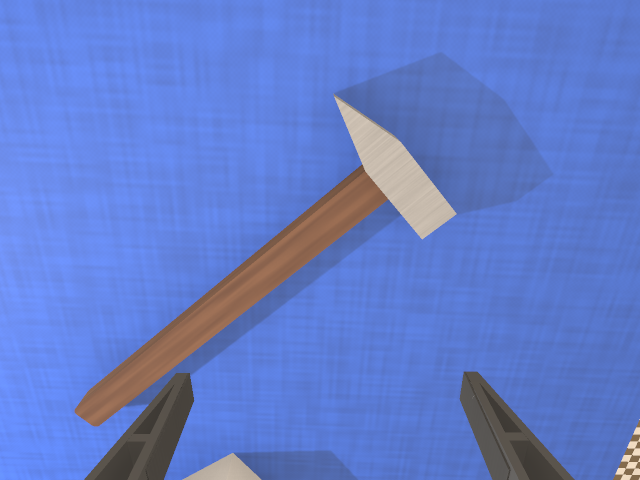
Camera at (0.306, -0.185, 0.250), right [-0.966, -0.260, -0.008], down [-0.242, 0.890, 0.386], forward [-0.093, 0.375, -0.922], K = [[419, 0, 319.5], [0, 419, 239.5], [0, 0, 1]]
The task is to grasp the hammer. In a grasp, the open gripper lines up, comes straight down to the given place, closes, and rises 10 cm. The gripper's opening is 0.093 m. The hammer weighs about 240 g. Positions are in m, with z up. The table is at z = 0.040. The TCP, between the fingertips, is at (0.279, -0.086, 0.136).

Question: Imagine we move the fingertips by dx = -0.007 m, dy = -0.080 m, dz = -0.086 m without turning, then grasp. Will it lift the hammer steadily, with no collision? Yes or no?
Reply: Yes
